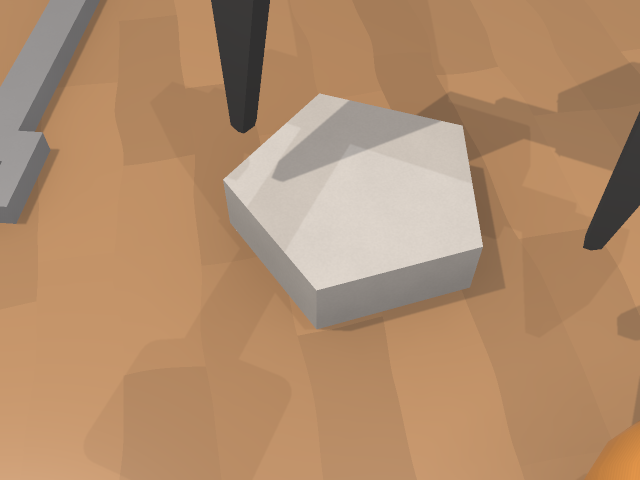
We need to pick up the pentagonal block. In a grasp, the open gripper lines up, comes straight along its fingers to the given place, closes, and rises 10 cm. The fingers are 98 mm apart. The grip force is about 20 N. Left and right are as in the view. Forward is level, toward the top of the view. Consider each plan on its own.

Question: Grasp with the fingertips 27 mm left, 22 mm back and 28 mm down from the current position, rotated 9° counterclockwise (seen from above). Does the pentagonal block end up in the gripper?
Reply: No.

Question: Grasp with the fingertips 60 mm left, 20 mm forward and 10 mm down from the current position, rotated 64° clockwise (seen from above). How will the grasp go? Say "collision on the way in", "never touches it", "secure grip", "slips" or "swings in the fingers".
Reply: never touches it

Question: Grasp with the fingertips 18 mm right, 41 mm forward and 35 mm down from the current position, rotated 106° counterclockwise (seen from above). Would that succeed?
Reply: No

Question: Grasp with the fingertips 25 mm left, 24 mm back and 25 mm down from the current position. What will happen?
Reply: It slips out as the fingers close.

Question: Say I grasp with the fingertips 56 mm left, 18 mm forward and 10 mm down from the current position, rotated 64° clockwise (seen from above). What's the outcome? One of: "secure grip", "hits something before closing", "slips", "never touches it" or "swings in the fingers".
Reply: never touches it

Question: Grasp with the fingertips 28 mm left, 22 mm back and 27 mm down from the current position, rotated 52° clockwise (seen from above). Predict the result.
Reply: A finger hits the pentagonal block on the way in.

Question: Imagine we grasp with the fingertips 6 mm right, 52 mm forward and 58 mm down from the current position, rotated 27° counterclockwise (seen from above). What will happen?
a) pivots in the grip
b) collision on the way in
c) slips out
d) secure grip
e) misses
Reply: b
